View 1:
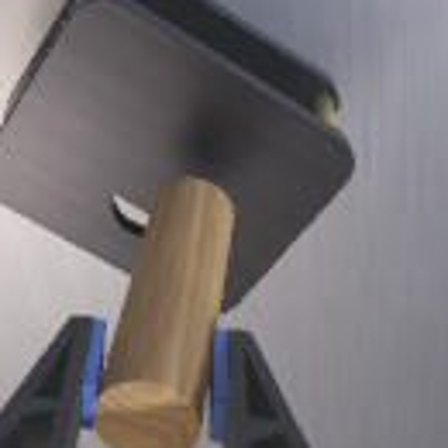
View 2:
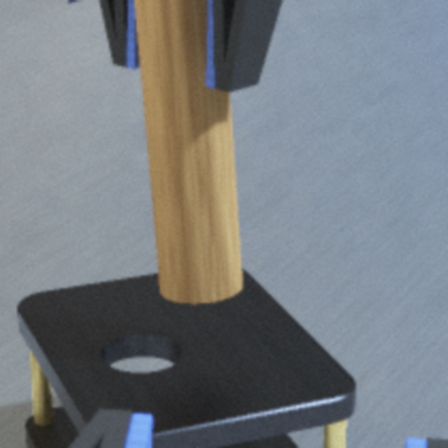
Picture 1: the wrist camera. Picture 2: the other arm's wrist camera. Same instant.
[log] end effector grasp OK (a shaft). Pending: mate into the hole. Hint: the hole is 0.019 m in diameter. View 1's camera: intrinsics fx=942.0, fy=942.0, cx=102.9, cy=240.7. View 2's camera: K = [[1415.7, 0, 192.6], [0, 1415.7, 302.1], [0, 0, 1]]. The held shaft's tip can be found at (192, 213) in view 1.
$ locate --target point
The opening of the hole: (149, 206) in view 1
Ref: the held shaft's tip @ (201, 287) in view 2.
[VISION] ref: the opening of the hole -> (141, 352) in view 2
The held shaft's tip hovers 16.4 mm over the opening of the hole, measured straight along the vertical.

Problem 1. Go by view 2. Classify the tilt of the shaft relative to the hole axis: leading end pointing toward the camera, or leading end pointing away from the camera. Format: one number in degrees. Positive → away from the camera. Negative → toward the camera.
-4
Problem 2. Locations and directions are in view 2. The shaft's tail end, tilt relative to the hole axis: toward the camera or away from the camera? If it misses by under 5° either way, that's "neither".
neither
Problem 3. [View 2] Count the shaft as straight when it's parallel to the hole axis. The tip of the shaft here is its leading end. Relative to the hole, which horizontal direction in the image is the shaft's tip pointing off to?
Right
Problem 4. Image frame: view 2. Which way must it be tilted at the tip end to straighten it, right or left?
left
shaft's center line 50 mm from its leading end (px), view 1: (162, 351)
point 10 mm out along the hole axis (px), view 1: (146, 228)
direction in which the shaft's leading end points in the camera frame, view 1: [0.19, -0.53, 0.82]
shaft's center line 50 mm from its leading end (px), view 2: (184, 69)
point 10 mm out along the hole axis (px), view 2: (140, 313)
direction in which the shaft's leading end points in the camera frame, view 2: [0.07, 0.93, 0.37]
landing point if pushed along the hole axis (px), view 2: (201, 352)
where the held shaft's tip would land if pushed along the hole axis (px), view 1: (194, 178)
